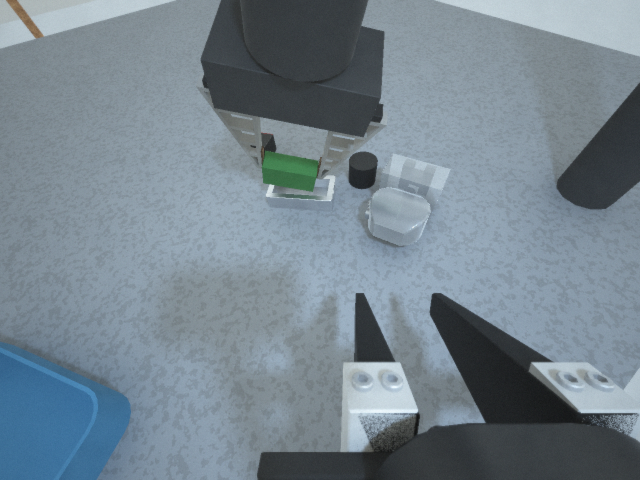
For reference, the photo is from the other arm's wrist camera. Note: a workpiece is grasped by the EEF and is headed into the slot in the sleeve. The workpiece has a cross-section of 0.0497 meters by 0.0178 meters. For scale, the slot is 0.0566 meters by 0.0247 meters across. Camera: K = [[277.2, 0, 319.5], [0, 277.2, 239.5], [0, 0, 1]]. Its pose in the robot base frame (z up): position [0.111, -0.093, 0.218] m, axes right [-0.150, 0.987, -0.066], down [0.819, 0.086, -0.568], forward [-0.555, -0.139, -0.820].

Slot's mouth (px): (301, 185)
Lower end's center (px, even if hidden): (289, 180)
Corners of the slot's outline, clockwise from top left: (277, 176), (329, 179), (326, 196), (271, 192)
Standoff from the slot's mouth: 8.3 mm
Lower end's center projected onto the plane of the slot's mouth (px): (290, 186)
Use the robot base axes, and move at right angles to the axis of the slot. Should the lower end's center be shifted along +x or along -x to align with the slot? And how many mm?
-x, 1.5 mm
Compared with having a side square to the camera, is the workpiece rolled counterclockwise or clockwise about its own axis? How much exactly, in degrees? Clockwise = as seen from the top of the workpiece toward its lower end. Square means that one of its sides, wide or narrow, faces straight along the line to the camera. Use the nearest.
Clockwise, 5°
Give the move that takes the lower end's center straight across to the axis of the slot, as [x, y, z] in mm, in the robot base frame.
[-1.5, 10.8, 0.0]
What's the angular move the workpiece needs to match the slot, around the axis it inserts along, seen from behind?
3 degrees clockwise
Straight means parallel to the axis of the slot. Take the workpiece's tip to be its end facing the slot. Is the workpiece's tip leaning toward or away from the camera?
It's leaning away from the camera.
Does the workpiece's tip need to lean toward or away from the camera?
It needs to lean toward the camera.
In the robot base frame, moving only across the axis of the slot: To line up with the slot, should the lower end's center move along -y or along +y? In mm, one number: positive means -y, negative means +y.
-10.8
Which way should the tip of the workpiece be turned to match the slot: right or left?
Right
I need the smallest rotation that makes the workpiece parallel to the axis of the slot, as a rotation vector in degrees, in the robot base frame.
[14, -15, 0]
